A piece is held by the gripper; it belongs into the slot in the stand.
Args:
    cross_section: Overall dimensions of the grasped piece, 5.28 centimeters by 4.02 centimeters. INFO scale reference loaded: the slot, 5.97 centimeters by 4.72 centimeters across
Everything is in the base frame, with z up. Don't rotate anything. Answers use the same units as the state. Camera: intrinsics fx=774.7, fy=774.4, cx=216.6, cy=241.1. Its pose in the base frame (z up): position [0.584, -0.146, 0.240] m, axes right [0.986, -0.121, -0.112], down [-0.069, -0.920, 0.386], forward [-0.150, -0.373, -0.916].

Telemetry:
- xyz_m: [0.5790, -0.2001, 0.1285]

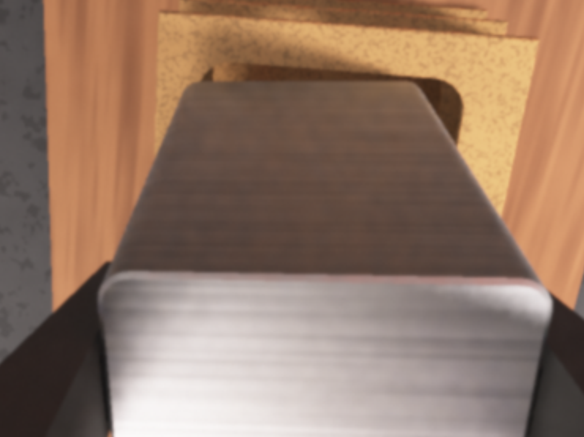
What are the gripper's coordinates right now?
[0.5790, -0.2001, 0.1285]

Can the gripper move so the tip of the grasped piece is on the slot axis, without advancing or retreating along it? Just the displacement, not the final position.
[0.0049, -0.0026, 0.0000]
